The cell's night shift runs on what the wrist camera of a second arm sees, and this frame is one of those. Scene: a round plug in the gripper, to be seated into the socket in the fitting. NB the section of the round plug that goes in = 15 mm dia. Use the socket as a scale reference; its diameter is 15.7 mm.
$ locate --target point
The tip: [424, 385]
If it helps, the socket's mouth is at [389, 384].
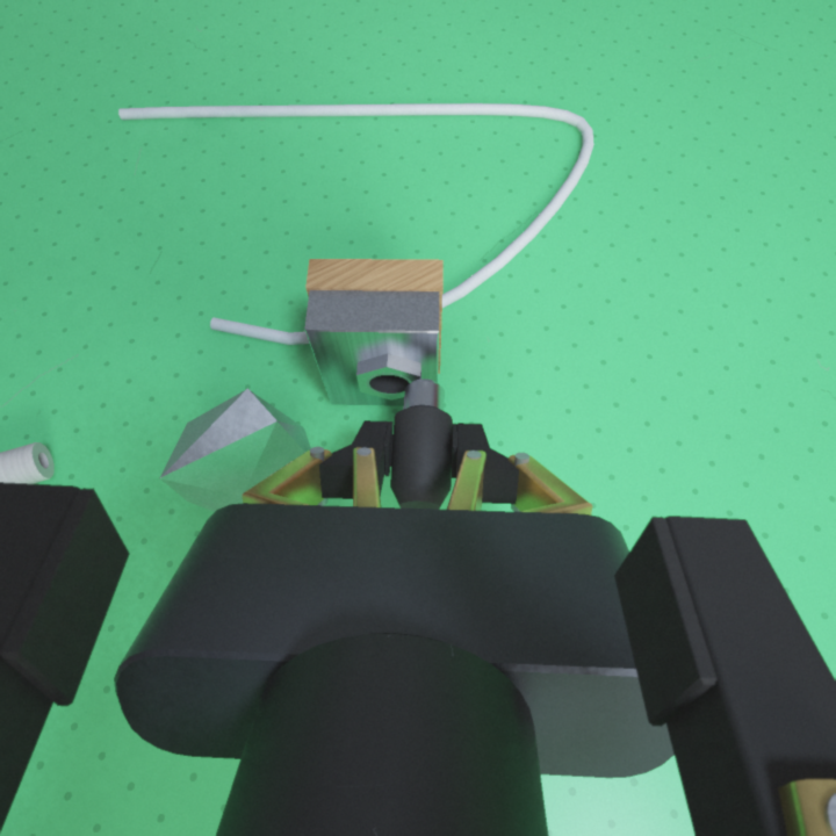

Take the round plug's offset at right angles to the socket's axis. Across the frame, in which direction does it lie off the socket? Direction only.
right
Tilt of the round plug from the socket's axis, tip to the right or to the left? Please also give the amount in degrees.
1° right
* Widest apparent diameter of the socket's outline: 41 px
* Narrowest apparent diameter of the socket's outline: 19 px
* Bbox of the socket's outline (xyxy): [369, 374, 409, 393]
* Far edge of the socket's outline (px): [389, 393]
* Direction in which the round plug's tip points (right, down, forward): [0.04, -0.91, 0.42]
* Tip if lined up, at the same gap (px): [389, 387]
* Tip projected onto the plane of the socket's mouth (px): [424, 382]
